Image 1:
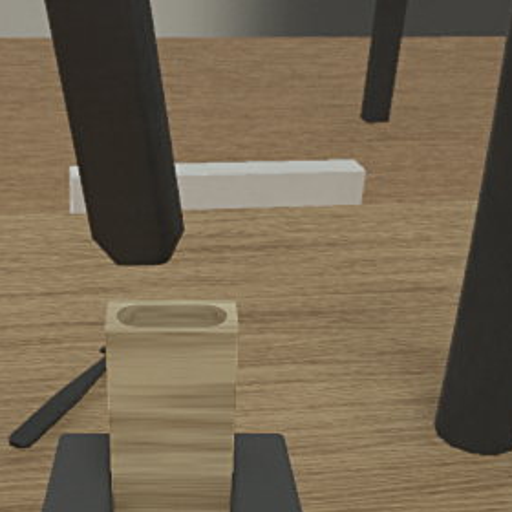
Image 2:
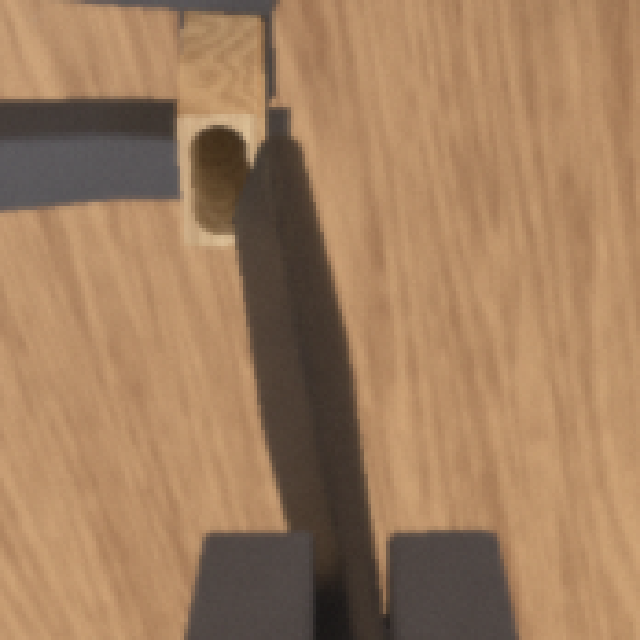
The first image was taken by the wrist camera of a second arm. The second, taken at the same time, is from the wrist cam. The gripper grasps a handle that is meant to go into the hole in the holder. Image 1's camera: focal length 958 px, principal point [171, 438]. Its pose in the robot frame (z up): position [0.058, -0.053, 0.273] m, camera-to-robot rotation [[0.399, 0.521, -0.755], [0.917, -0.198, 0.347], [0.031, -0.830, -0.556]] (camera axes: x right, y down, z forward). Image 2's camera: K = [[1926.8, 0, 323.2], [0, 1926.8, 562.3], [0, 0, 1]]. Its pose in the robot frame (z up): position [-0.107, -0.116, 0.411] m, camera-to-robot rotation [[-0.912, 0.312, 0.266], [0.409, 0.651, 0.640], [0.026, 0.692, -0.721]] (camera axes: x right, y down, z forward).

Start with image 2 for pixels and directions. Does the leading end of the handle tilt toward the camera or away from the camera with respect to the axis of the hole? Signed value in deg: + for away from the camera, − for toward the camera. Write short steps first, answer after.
If it were straight, the handle would be seen about 31° from end-on
It's seen about 22° from end-on
Its tail end leans 31 - 22 = 9° toward the camera, so its leading end points away from the camera
Answer: 9
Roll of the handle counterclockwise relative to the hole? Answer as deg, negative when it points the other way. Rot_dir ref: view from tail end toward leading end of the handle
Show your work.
Across its leading end, its midline runs from [252, 171] to [278, 179]
Matched to the hole, that would run from [251, 176] to [279, 174]
So it's rolled about 22° clockwise
Answer: -22
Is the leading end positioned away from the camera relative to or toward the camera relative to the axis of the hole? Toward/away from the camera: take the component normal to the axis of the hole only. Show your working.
Image 2: leading end at [265, 175], hole at [220, 181]
Image 1: leading end at [142, 261], hole at [171, 315]
Let g be the gap along the axis, d the offset away from image 2's camera, and s the offset to the right in image 2
s ≈ 5.1 mm
In image 2 it looks -1.0 mm out along the axis: 0.51 g + 0.86 d - 0.02 s = -1.0
In image 1 it looks 7.3 mm out along the axis: 0.89 g - 0.03 d + 0.45 s = 7.3
Solving: g = 5.5 mm, d = -4.3 mm
Answer: Toward
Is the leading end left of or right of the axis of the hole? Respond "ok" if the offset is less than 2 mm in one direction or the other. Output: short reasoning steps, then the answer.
Leading end at [265, 175], hole at [220, 181]
Gap along the axis ≈ 5.5 mm
Pushed straight in, it lands at [265, 150]
Its miss has a component of 43.6 px right
Scale that way ≈ 8.5 px/mm
Offset = 43.6 / 8.5 = 5.1 mm
Answer: Right
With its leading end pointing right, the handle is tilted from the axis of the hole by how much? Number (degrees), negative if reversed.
-4
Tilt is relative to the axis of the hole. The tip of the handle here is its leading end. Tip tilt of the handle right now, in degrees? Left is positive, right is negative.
+4°
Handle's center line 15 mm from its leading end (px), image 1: [123, 151]
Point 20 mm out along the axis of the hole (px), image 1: [171, 170]
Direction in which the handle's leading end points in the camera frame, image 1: [0.15, 0.86, 0.49]
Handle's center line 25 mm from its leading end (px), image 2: [282, 265]
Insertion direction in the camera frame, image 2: [-0.02, -0.67, 0.74]
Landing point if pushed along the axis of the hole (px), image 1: [143, 297]
